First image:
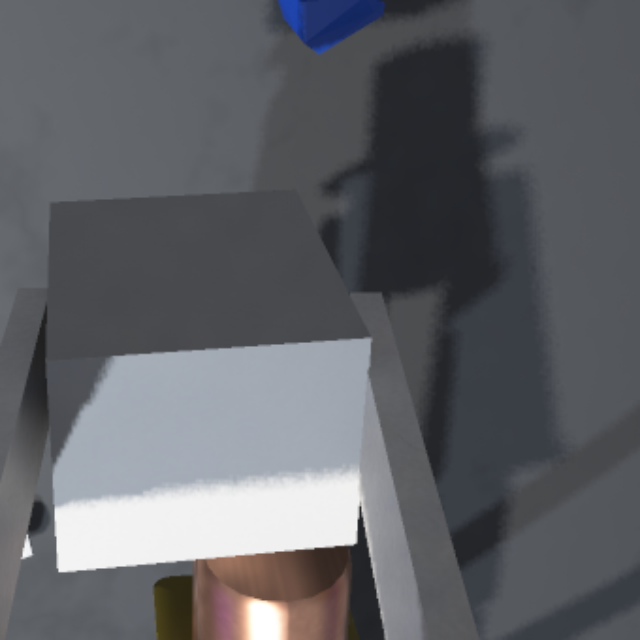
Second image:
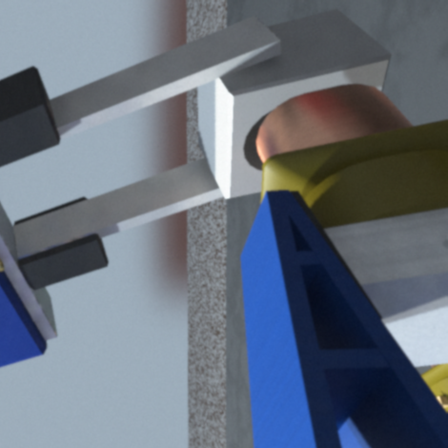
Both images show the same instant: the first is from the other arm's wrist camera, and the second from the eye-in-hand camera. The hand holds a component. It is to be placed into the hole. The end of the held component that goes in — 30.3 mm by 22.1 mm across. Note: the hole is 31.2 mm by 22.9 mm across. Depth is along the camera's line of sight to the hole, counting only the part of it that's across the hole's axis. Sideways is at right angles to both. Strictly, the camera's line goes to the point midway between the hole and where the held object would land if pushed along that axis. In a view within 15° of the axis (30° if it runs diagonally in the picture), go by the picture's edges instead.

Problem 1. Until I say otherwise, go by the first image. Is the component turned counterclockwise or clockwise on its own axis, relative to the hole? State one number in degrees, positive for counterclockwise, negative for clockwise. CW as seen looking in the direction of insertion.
2

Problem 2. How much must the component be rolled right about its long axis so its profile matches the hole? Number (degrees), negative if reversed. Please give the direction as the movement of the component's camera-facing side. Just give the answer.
2

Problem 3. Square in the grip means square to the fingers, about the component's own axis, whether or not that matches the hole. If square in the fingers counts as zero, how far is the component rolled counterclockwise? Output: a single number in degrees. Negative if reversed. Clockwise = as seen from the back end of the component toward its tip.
15
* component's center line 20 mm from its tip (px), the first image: (266, 633)
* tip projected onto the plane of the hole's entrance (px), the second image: (298, 101)
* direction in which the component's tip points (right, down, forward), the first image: [0.00, -0.96, -0.30]
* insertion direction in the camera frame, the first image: [0.00, -0.94, -0.35]
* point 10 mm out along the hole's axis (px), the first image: (191, 510)
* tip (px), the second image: (318, 125)
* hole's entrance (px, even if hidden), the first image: (191, 455)
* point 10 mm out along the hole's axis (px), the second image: (315, 155)
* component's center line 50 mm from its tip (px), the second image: (415, 267)

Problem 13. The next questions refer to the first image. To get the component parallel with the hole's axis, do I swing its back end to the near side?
no

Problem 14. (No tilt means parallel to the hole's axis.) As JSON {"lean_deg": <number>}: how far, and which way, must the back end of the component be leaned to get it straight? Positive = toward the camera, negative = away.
{"lean_deg": -3}
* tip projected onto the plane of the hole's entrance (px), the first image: (272, 457)
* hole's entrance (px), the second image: (300, 135)
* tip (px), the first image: (270, 526)
